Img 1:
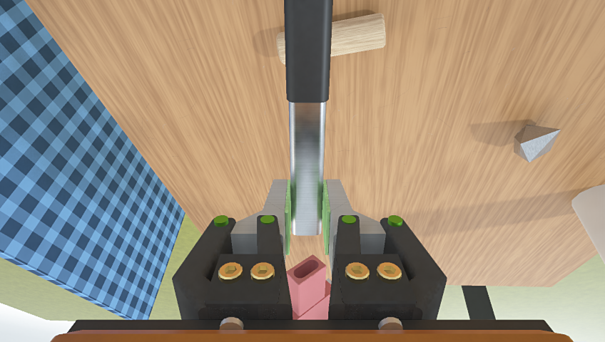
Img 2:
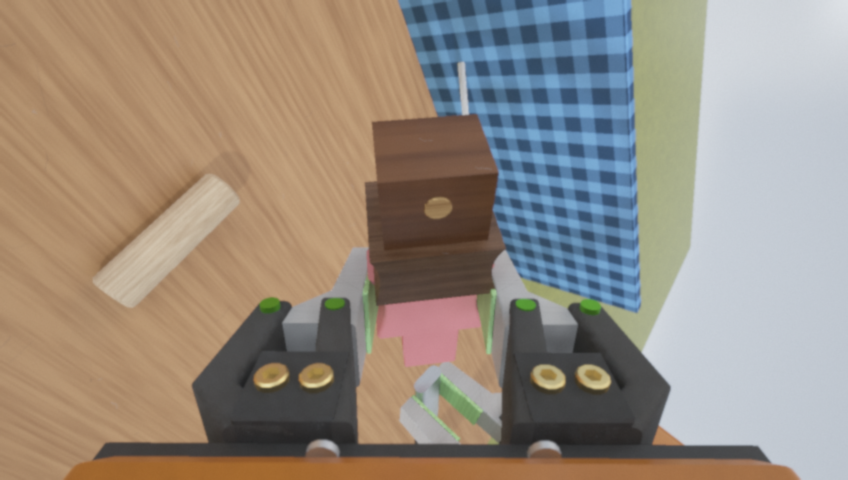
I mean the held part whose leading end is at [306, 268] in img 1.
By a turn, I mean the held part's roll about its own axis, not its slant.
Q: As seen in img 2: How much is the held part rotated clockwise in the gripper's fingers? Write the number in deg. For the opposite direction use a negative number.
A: -8
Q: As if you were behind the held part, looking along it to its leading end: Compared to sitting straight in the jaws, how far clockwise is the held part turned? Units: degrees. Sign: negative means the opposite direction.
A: -8
